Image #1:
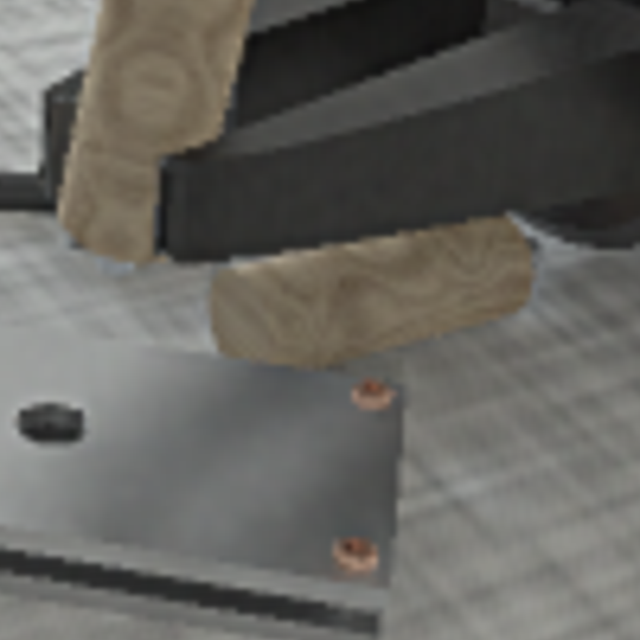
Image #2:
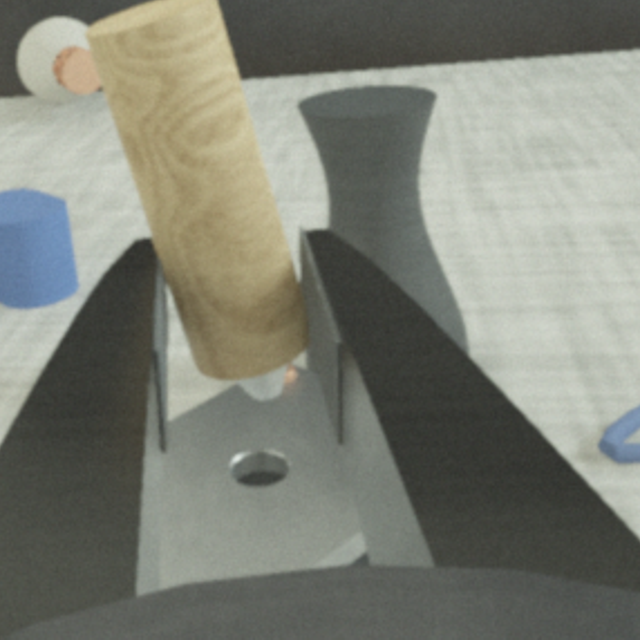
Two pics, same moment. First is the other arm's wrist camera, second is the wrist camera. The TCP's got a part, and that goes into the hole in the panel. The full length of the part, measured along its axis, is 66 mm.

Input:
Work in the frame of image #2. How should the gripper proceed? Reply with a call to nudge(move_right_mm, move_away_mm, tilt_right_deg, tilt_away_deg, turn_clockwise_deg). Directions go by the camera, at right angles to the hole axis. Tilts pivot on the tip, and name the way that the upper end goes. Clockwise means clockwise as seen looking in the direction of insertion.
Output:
nudge(-2.8, 12.7, 10, 2, 0)
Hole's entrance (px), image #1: (52, 423)
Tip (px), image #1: (113, 266)
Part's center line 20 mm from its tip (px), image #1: (139, 159)
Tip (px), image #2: (267, 390)
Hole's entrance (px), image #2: (259, 468)
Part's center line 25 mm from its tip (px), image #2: (225, 255)
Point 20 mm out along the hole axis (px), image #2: (248, 368)
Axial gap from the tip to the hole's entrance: 22.4 mm
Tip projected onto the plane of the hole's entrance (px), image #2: (280, 510)
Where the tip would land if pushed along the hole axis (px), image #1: (105, 387)
